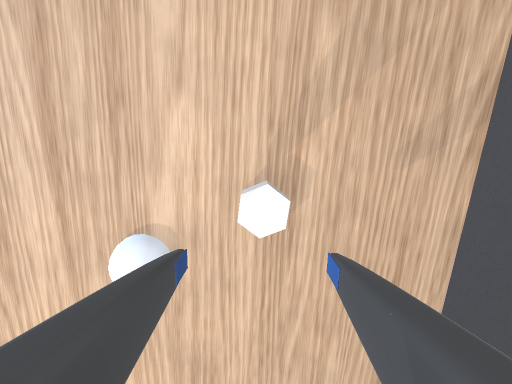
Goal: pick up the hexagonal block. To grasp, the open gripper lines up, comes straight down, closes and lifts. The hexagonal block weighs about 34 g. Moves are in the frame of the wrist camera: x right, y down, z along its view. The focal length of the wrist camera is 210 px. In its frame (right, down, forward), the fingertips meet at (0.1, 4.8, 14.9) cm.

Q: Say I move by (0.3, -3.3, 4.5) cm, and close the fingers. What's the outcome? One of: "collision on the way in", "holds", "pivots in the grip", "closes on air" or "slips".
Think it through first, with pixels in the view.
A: Open fingertips: (206, 207) and (313, 210)
Their height above the table: 1.3 cm
Way in: clear.
The fingers overlap it by 1.1 cm from their tips.
Width at the pads: 4.4 cm
Once gripped, the pads press on it about 5° from head-on.
Weight: about 34 g
Center of mass: (263, 208), 0.0 cm horizontally from the middle of where it's gripped
The pads can hold that.
Answer: holds

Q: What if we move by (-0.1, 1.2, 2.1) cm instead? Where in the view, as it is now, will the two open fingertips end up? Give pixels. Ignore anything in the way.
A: (195, 265) and (317, 268)

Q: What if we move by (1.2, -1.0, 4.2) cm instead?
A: (215, 232) and (324, 235)

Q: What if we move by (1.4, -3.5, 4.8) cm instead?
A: (218, 205) and (324, 207)

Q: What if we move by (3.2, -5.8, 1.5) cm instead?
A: (235, 178) and (362, 181)
